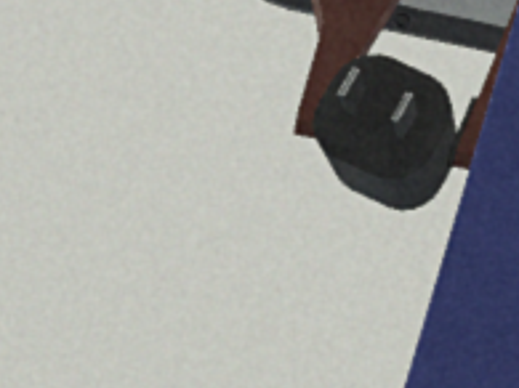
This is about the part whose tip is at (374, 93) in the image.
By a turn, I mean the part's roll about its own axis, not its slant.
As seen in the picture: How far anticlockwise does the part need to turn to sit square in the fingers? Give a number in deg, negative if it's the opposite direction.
13

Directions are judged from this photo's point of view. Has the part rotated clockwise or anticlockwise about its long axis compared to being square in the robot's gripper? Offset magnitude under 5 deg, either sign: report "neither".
Clockwise
